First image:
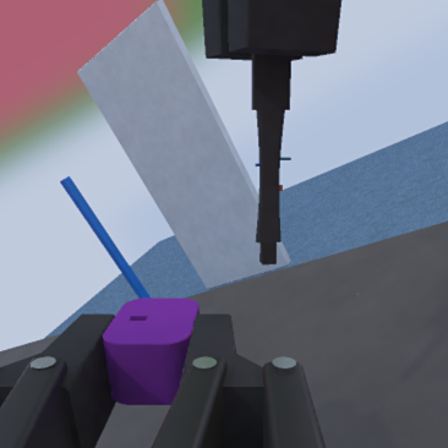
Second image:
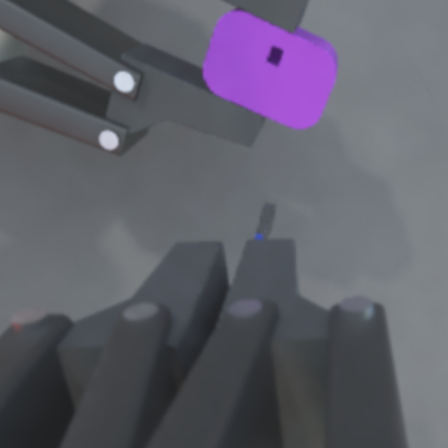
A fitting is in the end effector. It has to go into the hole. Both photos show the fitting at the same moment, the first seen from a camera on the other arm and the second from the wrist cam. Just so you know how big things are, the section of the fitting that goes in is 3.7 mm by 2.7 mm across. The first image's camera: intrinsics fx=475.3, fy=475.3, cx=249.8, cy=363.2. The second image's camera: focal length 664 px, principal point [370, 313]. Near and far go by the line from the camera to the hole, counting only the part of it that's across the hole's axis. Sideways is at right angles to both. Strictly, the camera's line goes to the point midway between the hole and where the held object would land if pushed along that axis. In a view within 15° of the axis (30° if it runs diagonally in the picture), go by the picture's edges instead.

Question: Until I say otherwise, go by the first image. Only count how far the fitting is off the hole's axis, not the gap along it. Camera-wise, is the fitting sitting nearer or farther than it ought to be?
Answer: farther

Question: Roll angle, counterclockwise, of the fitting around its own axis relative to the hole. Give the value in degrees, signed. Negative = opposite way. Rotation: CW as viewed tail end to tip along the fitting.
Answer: 13

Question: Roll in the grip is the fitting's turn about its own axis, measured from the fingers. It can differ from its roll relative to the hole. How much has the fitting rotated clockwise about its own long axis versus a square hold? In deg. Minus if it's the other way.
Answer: 13
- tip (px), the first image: [267, 263]
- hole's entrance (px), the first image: [138, 318]
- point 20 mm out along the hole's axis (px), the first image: [128, 236]
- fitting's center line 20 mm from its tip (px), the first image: [269, 181]
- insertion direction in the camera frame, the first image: [0.00, 0.89, 0.46]
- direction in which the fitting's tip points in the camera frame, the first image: [0.00, 0.89, 0.46]
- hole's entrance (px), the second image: [275, 56]
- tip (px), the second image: [269, 210]
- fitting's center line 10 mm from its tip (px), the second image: [265, 225]
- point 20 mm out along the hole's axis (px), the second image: [264, 70]
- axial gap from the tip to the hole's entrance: 10.5 mm
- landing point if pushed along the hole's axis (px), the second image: [274, 195]
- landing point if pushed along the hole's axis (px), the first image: [267, 301]
